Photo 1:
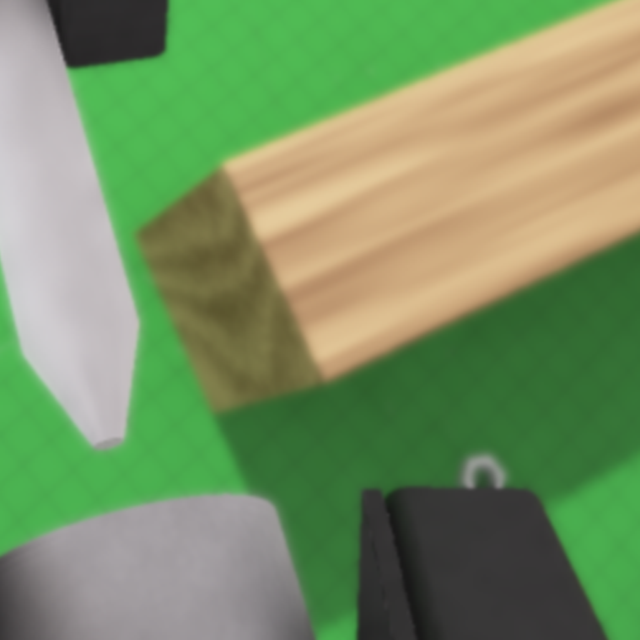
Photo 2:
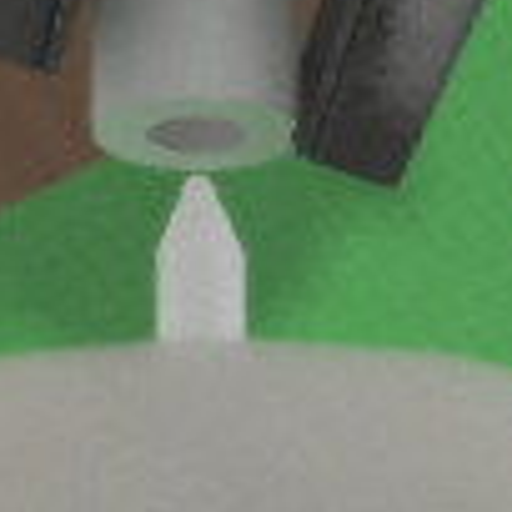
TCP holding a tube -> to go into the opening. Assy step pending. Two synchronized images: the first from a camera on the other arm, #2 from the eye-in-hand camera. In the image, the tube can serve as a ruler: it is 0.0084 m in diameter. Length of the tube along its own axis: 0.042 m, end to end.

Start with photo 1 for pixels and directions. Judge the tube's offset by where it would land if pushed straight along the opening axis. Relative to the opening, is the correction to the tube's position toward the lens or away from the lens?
Away from the lens

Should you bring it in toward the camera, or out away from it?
Out away from it

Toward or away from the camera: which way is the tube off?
Toward the camera

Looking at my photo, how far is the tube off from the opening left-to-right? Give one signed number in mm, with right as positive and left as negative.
+1 mm
